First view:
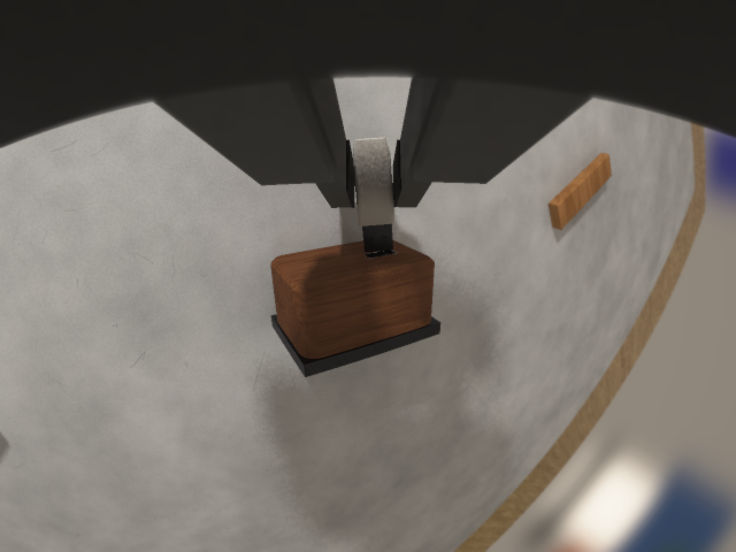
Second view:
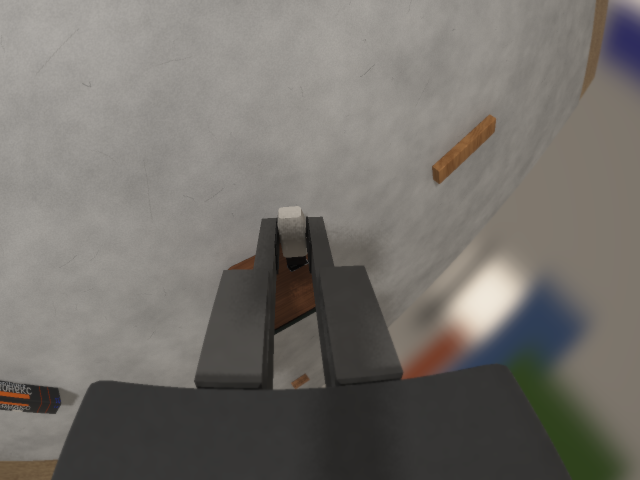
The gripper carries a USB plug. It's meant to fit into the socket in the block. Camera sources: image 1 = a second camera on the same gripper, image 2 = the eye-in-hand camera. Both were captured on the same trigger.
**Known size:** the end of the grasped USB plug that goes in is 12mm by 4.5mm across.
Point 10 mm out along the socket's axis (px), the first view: (380, 230)
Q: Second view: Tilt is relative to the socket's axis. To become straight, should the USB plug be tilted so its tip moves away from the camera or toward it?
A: It should be tilted so its tip moves toward the camera.
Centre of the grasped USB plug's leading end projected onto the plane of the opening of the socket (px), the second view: (296, 263)
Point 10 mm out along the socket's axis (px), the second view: (297, 254)
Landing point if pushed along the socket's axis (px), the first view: (378, 253)
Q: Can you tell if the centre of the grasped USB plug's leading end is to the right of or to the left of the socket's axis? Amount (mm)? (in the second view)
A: Left, 0.7 mm
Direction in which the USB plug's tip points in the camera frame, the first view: [0.08, 0.91, 0.40]
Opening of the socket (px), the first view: (380, 253)
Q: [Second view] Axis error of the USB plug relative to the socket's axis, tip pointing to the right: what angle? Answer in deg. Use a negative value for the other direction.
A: 4
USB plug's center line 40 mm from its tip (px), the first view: (371, 153)
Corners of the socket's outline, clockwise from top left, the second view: (287, 265), (304, 257), (308, 262), (291, 271)
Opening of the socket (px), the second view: (297, 264)
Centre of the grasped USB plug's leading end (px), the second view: (296, 262)
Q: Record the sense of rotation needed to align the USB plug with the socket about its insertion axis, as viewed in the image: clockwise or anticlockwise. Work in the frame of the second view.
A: anticlockwise
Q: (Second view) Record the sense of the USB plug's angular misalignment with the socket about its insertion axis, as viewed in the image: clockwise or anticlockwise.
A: clockwise
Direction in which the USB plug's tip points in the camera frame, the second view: [0.02, 0.62, 0.79]
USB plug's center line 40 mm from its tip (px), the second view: (290, 219)
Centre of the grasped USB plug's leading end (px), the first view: (378, 249)
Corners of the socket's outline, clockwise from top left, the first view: (364, 254), (390, 249), (396, 253), (370, 258)
